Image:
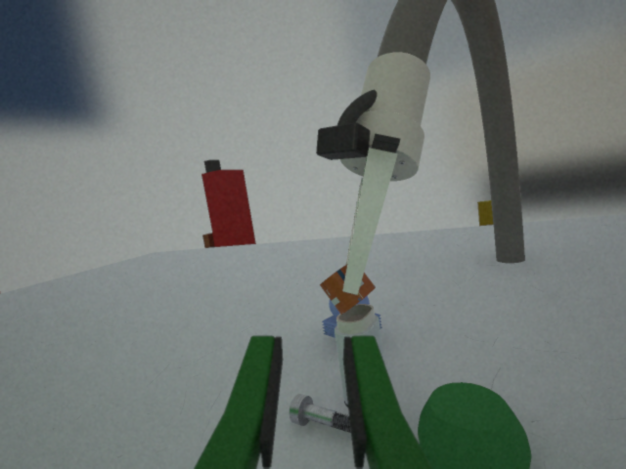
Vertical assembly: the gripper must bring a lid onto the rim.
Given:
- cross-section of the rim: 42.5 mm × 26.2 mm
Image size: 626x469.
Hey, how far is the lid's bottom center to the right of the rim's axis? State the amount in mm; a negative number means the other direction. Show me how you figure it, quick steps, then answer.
Bottom at (358, 300), rim at (355, 312)
Gap along the axis ≈ 11.4 mm
Pushed straight on, it lands at (360, 312)
Its miss has a component of 5.1 px to the right
Scale that way ≈ 1.13 px/mm
Offset = 5.1 / 1.13 = 4.5 mm
Final answer: +4.5

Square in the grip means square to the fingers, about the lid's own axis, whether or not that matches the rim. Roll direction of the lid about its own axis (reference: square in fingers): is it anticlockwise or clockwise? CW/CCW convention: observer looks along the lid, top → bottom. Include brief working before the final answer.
Across its bottom, its midline runs from (346, 309) to (371, 291)
Square in the fingers, that would run from (345, 311) to (372, 290)
So it's rolled about 31° clockwise
Final answer: Clockwise

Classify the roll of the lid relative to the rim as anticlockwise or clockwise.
Anticlockwise

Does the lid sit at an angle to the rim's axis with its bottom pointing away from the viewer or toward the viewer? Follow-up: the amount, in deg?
17° toward

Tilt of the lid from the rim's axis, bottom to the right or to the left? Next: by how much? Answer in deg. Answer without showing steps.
30° right

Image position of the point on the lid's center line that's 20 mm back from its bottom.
(345, 282)

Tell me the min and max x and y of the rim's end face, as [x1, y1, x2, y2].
[336, 303, 373, 322]

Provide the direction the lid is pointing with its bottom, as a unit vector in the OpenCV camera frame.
[0.59, 0.79, -0.19]

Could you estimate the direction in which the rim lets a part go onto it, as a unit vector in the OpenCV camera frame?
[0.14, 0.98, 0.13]
